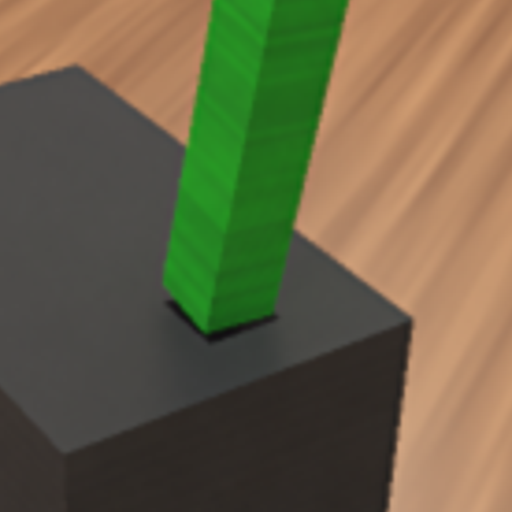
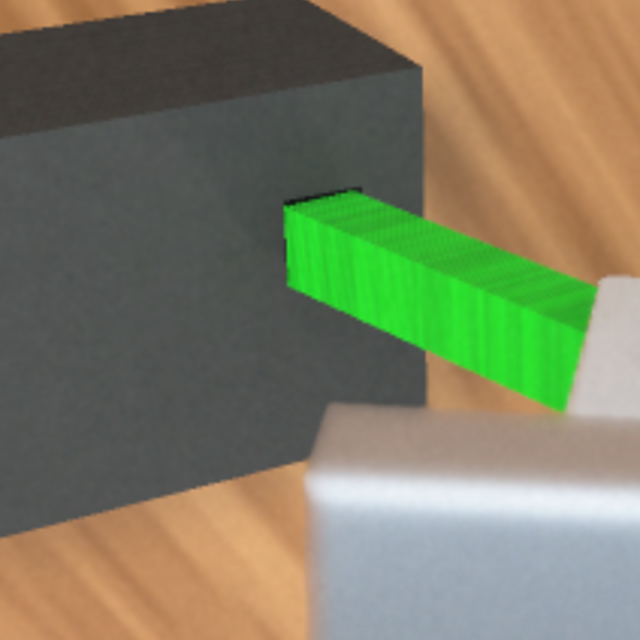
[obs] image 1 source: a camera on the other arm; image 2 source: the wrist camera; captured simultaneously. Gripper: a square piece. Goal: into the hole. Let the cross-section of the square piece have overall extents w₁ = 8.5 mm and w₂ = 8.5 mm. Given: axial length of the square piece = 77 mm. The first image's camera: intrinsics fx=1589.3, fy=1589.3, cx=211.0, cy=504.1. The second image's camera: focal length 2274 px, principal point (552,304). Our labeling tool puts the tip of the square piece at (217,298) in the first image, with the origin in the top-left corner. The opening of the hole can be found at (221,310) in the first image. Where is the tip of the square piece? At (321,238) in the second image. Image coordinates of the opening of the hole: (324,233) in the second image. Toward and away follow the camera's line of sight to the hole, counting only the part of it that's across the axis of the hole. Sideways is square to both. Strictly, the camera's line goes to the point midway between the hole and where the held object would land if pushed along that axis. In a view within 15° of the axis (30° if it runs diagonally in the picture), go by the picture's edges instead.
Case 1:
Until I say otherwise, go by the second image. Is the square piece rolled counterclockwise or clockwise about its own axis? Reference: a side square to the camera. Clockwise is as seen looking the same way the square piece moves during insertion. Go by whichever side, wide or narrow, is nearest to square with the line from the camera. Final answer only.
Counterclockwise

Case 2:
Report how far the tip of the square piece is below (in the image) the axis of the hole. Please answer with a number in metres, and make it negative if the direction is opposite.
0.0006

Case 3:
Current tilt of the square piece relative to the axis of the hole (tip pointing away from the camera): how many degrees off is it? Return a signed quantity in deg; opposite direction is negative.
-3

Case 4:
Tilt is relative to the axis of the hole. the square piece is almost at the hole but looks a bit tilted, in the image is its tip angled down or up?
its tip is angled down.

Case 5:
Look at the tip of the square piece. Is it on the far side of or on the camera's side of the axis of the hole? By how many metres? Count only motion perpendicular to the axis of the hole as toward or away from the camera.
Camera's side, 0.0006 m
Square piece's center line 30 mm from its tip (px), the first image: (271,42)
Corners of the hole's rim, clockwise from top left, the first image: (163,302), (232,278), (281,318), (210,344)
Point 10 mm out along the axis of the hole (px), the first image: (225,227)
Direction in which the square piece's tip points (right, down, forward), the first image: [-0.16, 0.69, 0.70]
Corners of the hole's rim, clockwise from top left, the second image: (283,201), (361,186), (363,264), (286,280)
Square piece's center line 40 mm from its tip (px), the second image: (565,342)
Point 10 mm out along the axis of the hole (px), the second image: (367,266)
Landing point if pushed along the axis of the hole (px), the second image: (316,235)
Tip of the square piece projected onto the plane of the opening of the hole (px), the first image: (217,306)
